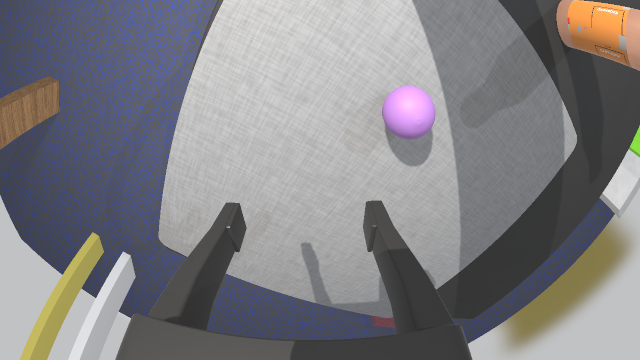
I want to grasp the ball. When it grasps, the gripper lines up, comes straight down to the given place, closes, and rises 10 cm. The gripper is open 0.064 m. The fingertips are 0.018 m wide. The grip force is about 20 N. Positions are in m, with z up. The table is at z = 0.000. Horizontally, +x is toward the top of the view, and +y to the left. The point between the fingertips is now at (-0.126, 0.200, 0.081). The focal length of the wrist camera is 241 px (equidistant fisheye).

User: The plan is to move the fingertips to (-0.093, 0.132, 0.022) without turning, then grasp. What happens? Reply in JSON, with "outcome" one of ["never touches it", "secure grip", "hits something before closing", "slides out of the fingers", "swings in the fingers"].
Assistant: {"outcome": "secure grip"}

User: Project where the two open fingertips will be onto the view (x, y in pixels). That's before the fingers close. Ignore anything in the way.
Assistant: (360, 118) and (445, 122)

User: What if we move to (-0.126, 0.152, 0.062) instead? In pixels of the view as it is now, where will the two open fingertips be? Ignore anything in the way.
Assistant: (331, 195) and (432, 192)

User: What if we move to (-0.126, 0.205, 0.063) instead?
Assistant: (242, 196) and (350, 194)

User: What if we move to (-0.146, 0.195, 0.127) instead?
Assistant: (242, 312) and (382, 311)

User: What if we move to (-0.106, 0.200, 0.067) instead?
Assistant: (243, 169) and (364, 167)

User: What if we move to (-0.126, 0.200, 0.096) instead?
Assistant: (236, 236) and (368, 235)

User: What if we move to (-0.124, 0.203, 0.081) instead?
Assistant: (237, 212) and (359, 211)

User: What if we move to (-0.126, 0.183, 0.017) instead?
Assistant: (287, 159) and (372, 157)

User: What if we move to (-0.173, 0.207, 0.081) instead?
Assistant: (247, 267) and (344, 268)
